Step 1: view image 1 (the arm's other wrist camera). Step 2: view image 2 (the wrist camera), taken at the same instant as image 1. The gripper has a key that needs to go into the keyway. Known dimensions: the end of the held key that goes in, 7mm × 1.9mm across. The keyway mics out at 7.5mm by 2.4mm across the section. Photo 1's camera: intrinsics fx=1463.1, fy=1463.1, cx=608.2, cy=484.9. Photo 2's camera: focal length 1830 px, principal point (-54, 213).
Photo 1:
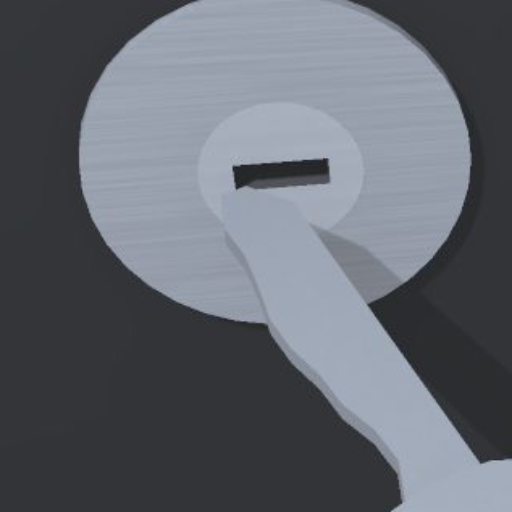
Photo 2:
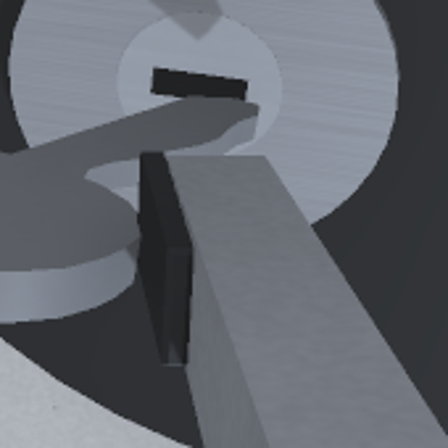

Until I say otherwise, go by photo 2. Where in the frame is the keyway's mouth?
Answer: (199, 86)

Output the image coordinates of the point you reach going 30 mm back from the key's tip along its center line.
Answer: (44, 186)

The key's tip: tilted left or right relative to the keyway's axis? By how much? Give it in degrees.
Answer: Right, 23 deg

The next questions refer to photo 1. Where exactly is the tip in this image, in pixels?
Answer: (234, 199)

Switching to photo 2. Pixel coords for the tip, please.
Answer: (245, 113)

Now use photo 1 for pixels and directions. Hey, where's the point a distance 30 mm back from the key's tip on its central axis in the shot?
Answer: (436, 490)

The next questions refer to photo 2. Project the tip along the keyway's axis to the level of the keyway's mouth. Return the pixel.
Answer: (248, 95)

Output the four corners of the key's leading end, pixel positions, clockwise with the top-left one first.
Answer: (235, 98), (260, 105), (255, 129), (230, 122)

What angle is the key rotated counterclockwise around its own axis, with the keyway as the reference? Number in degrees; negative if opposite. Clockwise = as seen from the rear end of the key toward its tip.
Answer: 1

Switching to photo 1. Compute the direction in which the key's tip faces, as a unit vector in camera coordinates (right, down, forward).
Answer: [-0.57, -0.76, 0.33]

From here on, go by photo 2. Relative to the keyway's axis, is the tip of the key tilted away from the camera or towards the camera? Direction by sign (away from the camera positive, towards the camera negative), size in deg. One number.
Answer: 15

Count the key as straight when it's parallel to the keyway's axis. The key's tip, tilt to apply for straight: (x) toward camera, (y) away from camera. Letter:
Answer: x

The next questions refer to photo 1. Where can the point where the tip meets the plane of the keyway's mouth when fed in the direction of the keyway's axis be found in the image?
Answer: (231, 177)

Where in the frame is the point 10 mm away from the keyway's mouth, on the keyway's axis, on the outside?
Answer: (293, 249)

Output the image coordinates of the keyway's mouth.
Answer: (282, 174)

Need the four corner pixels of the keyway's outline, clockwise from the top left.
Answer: (232, 165), (328, 157), (330, 183), (235, 191)

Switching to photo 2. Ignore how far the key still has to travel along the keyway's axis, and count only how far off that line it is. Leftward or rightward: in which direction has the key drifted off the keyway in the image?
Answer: Rightward
